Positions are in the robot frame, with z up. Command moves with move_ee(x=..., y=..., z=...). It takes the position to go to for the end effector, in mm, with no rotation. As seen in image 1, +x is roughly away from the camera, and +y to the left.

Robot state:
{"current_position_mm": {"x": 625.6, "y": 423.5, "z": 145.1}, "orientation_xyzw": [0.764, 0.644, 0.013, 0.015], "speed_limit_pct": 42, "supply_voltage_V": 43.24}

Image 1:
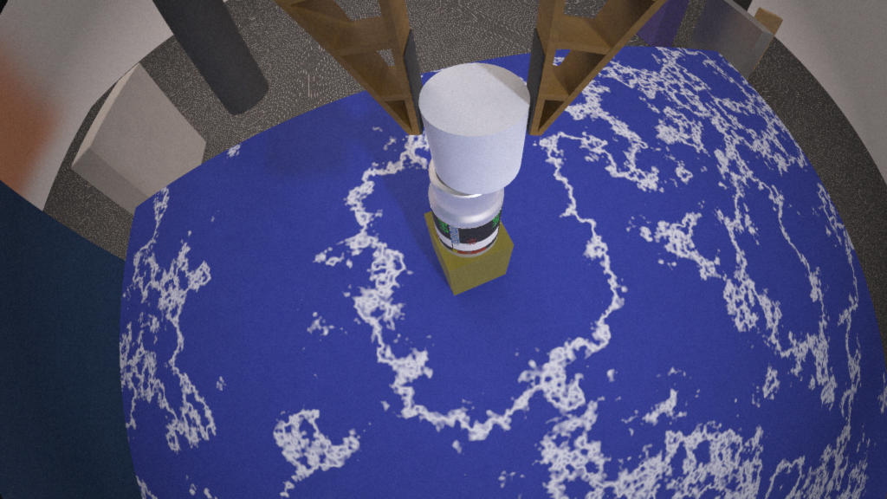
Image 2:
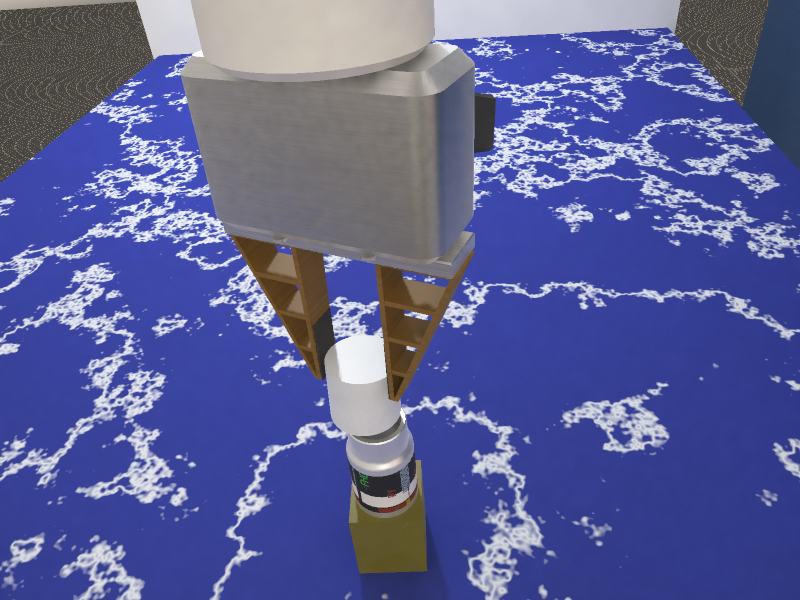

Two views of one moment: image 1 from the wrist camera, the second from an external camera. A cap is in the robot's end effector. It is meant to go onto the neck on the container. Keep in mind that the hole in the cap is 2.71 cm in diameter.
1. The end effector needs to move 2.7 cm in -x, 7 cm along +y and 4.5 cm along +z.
move_ee(x=598.6, y=493.5, z=190.1)

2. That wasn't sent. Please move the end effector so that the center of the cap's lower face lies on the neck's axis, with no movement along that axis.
move_ee(x=626.1, y=427.8, z=145.1)

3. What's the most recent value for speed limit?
42%
